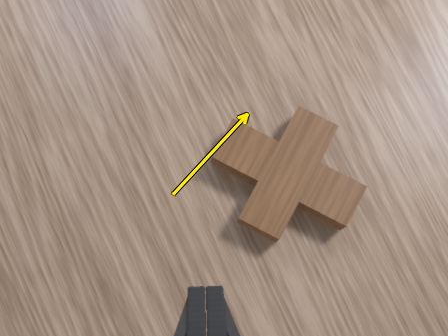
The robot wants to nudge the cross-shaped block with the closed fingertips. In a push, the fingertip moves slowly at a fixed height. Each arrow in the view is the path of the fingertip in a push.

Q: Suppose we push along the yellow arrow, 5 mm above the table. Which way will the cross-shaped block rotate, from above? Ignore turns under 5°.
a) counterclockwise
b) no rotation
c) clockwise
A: c
